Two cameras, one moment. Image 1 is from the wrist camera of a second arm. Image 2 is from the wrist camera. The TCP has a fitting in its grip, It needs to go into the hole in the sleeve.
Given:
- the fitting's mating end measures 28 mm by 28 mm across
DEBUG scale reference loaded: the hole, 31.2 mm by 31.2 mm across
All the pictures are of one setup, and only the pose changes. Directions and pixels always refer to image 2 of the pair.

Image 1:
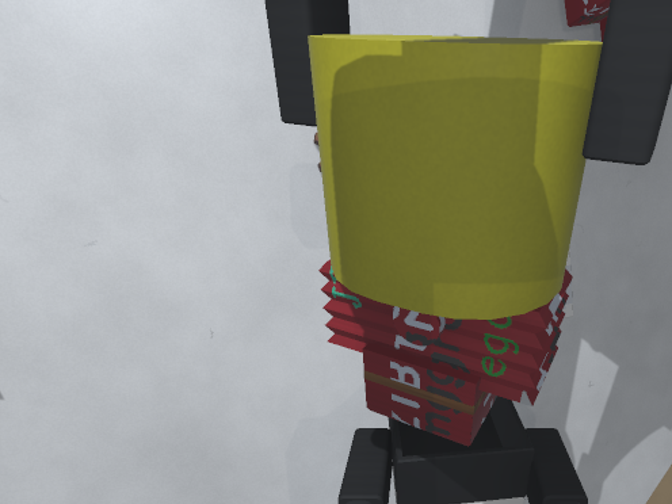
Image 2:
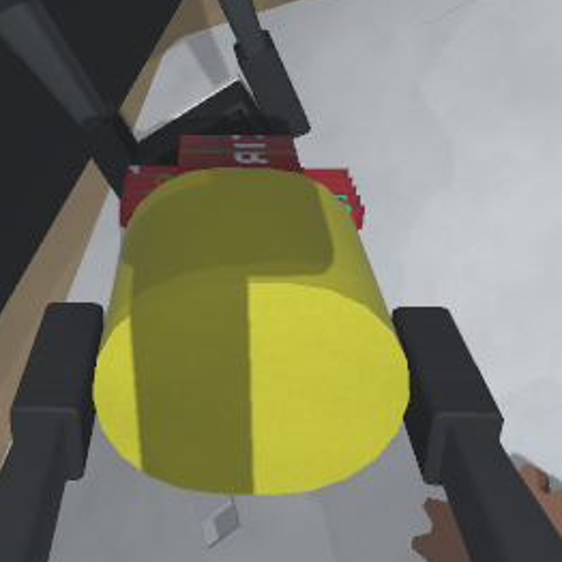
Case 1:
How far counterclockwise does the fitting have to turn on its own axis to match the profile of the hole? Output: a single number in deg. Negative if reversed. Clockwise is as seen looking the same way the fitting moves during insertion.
+34
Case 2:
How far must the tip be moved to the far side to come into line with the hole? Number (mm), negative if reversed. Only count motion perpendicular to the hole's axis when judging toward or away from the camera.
+2.7
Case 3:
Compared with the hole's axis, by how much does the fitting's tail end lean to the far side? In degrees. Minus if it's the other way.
-2

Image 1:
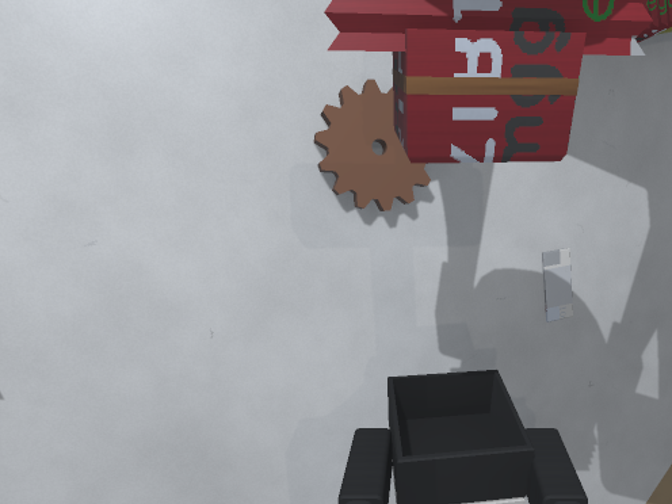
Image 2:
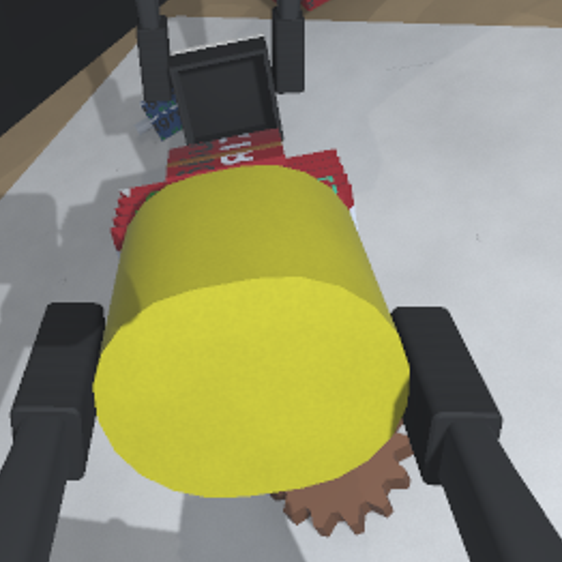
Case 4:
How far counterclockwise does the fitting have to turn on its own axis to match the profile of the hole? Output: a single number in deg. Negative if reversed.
0
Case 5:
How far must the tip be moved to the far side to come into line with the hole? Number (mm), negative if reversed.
+1.5
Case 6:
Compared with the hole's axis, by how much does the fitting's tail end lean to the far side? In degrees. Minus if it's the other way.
0
